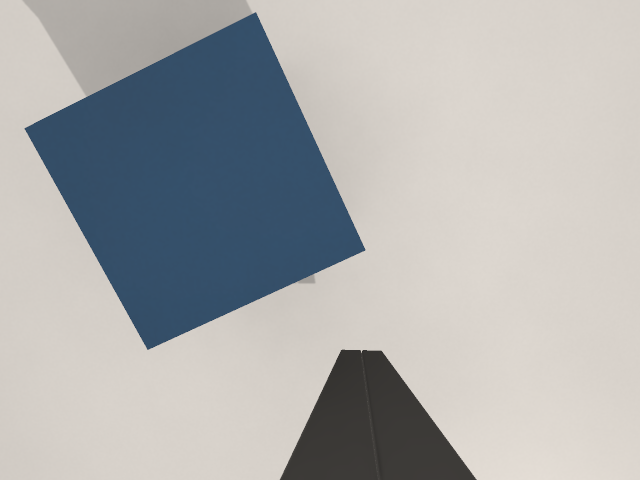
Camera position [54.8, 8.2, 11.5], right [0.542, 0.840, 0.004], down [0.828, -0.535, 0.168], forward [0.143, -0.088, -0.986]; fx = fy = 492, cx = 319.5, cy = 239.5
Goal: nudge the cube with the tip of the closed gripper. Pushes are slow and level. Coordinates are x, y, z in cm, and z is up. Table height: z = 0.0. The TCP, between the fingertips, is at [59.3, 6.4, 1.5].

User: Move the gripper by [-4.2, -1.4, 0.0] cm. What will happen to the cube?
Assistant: It slides, and turns clockwise by about 30° (seen from above).

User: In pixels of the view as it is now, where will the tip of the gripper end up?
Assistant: [193, 251]

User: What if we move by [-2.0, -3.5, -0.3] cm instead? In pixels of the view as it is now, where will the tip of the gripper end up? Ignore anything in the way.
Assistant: [178, 380]

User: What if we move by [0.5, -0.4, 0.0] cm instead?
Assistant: [357, 406]

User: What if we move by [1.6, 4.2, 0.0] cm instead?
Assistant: [567, 338]
